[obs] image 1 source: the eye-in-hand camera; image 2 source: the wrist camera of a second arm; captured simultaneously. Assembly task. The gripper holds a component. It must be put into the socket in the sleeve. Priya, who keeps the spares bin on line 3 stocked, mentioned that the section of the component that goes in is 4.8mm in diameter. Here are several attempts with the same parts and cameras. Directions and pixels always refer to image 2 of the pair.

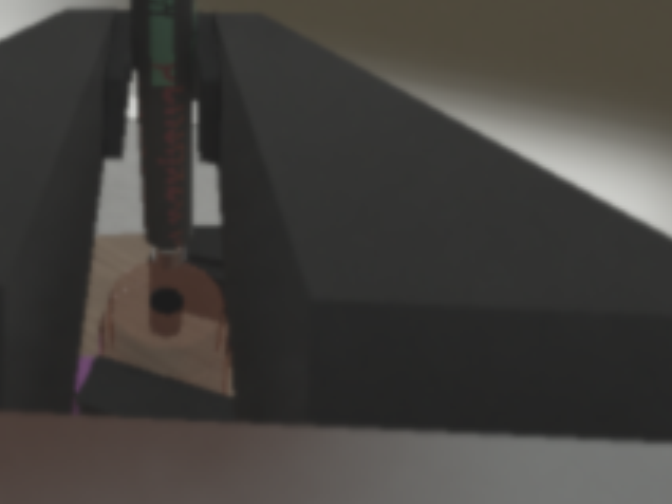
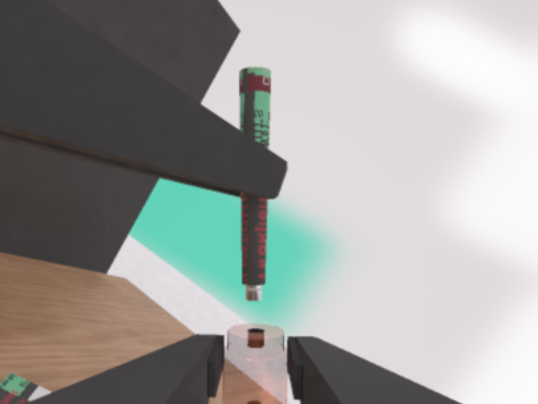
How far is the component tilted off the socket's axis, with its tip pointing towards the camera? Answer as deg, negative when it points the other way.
2
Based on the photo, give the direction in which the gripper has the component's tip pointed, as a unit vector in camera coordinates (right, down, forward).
[0.00, 0.99, 0.15]

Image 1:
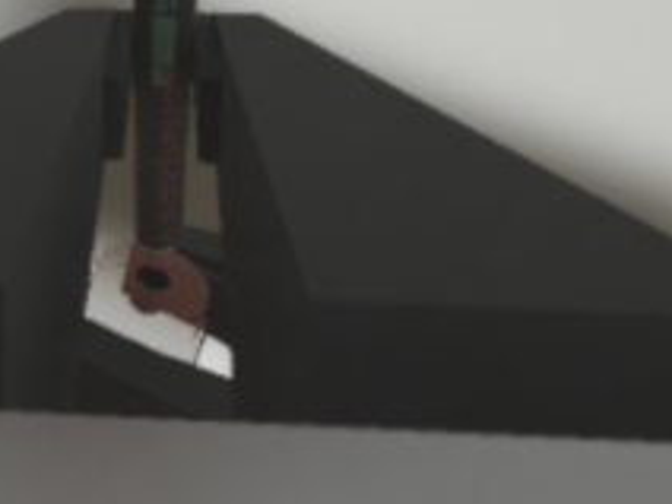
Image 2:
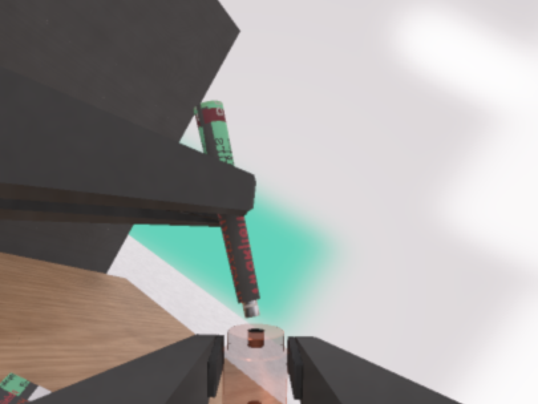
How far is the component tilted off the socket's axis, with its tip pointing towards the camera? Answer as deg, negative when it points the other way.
10
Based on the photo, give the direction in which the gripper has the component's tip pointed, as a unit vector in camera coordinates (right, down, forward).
[0.21, 0.98, 0.01]

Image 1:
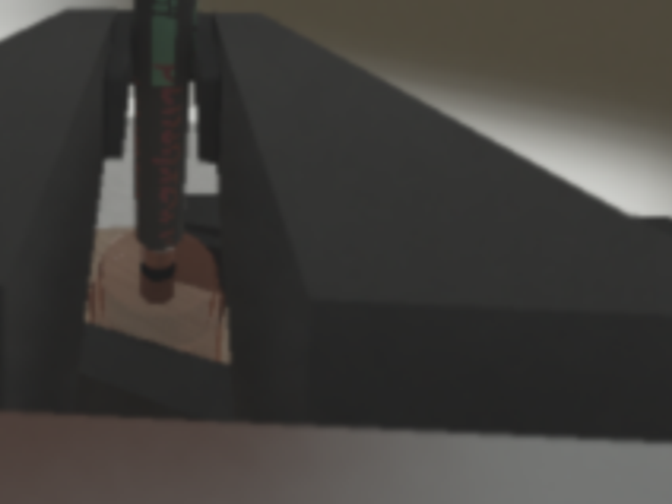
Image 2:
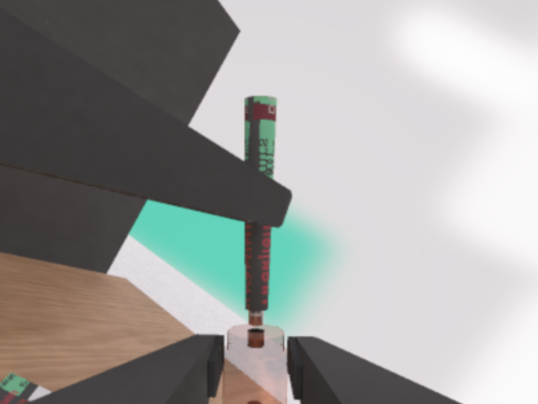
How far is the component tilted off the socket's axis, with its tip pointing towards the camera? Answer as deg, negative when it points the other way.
0
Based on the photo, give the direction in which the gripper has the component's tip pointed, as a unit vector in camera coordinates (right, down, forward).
[-0.01, 0.98, 0.19]

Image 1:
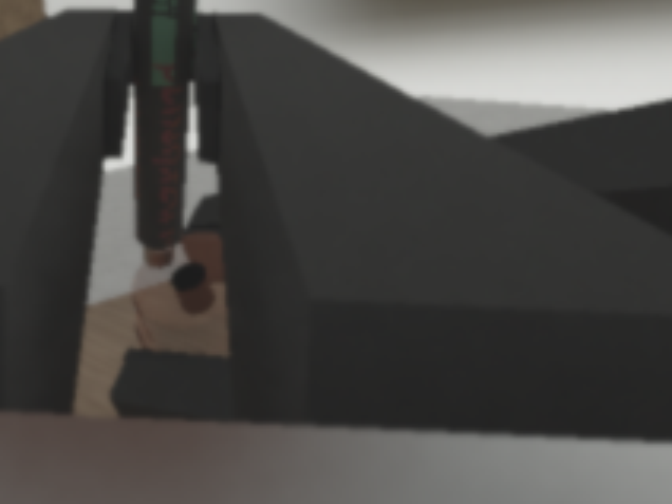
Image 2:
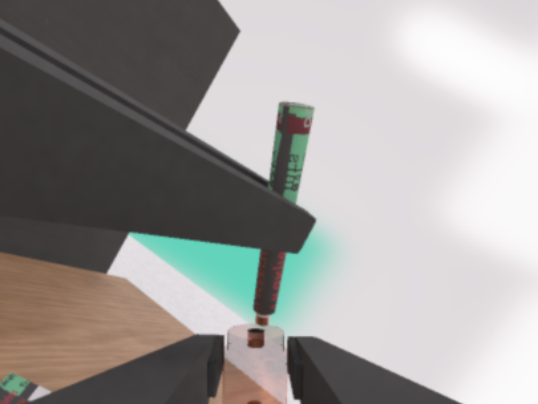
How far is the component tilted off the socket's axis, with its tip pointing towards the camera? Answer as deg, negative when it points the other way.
-18
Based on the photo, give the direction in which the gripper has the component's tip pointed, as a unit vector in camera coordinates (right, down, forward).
[-0.11, 0.87, 0.49]
